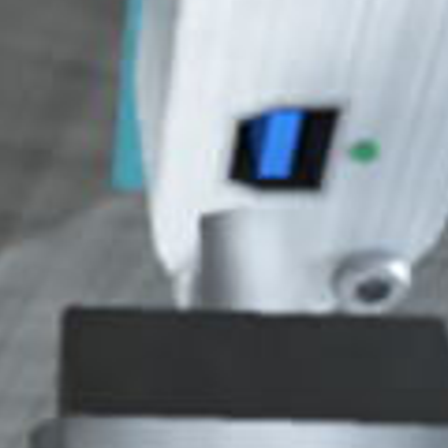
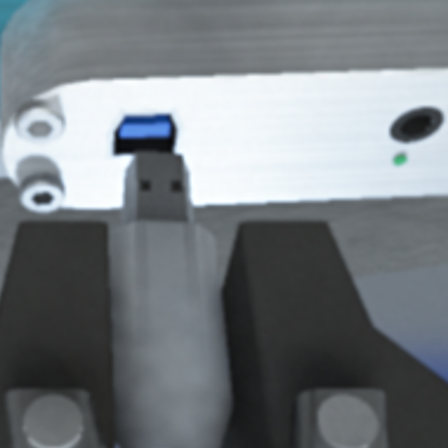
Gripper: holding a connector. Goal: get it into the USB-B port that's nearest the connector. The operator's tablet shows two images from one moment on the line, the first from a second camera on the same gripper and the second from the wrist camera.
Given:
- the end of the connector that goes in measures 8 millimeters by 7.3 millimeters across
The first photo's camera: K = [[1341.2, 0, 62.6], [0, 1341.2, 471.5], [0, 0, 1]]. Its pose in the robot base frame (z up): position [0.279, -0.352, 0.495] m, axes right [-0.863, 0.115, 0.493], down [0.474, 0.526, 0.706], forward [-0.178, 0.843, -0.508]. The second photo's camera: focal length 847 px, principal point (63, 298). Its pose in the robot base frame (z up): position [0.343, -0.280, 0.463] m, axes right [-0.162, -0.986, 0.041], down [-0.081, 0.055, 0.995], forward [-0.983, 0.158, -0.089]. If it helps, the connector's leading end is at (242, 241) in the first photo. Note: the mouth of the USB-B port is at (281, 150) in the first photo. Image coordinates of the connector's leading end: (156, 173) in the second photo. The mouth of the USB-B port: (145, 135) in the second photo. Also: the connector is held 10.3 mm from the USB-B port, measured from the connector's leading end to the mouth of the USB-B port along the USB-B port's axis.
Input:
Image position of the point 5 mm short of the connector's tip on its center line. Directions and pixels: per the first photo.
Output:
(244, 293)
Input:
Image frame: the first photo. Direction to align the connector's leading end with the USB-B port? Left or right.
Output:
Right
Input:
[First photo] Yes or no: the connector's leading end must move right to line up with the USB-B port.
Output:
Yes
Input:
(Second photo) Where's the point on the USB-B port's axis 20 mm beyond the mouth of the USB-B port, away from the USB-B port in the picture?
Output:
(161, 260)
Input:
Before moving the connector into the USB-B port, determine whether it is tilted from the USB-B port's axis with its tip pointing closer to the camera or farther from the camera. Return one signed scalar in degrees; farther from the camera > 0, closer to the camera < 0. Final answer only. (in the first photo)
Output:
-2
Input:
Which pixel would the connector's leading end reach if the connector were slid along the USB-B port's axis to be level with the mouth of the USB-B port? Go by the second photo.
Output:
(148, 110)
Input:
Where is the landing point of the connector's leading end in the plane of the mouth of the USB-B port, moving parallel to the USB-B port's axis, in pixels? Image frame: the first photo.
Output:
(225, 150)
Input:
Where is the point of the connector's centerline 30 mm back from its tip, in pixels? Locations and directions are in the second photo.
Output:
(166, 387)
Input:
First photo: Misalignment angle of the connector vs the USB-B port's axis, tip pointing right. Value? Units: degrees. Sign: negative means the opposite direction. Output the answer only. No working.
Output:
6
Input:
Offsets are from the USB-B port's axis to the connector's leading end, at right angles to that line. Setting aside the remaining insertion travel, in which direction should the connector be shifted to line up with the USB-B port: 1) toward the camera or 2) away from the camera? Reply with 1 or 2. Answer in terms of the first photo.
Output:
2
